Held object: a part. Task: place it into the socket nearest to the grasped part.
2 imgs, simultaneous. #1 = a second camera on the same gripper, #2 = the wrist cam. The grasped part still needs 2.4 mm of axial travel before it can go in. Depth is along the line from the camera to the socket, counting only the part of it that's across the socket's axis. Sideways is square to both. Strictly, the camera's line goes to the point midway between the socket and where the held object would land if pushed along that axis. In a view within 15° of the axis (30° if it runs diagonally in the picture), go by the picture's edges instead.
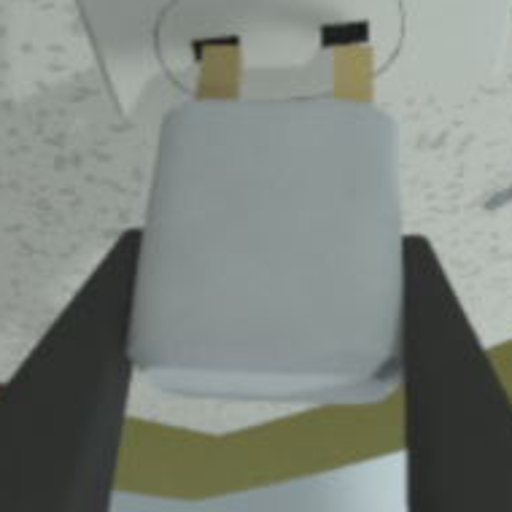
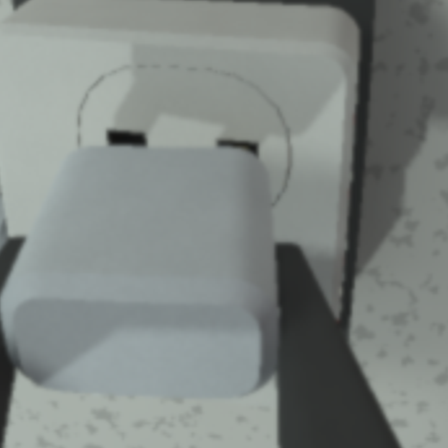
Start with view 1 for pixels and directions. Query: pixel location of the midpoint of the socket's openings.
(280,41)
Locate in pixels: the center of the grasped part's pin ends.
(288,51)
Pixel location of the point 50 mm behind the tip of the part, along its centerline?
(268,340)
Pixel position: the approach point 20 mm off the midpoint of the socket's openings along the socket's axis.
(292,139)
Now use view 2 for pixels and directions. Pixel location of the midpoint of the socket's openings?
(181,149)
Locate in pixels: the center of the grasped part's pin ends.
(172,155)
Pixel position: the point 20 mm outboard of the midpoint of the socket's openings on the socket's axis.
(154,203)
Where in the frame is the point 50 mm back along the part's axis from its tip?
(141,318)
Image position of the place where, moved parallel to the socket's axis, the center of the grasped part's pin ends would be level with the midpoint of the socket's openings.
(175,149)
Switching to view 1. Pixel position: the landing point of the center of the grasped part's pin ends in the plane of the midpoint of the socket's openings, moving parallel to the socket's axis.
(287,40)
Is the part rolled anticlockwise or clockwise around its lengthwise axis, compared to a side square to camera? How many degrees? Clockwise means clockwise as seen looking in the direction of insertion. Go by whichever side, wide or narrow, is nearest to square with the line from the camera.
anticlockwise, 7°
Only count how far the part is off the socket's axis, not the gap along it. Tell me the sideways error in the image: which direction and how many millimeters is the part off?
Right, 1 mm
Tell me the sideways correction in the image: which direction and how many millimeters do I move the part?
Left, 1 mm
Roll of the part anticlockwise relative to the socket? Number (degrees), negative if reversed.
0
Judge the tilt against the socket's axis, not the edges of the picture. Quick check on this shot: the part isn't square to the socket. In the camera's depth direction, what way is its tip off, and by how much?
Toward the camera, 2°
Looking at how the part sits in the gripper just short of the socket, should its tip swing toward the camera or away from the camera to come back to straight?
Its tip should swing 2° away from the camera.
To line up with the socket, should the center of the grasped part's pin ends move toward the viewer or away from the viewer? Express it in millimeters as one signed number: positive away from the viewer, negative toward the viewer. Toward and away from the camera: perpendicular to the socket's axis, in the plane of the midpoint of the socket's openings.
0
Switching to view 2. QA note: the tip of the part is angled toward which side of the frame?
Left
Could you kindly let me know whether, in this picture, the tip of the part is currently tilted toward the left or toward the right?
The tip is tilted toward the left.
